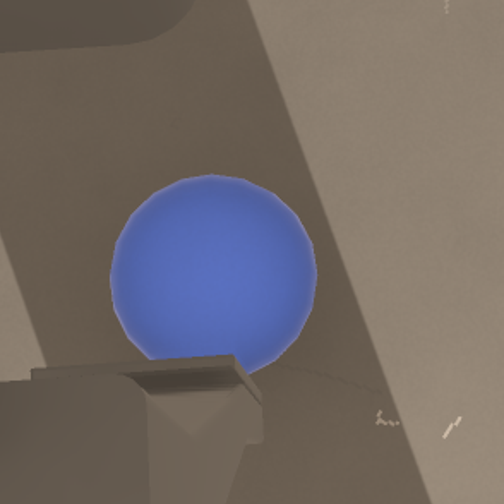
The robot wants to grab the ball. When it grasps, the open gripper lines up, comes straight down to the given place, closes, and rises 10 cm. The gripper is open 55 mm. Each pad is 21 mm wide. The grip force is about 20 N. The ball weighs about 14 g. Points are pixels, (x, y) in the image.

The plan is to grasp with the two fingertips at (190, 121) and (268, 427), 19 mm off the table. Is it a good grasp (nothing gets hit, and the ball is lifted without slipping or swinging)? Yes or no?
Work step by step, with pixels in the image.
Way in: clear.
The fingers overlap it by 16 mm from their tips.
Width at the pads: 34 mm
Once gripped, the pads press on it about 10° from head-on.
Weight: about 14 g
Center of mass: (214, 277), 3 mm horizontally from the middle of where it's gripped
The pads can hold that.
Answer: Yes
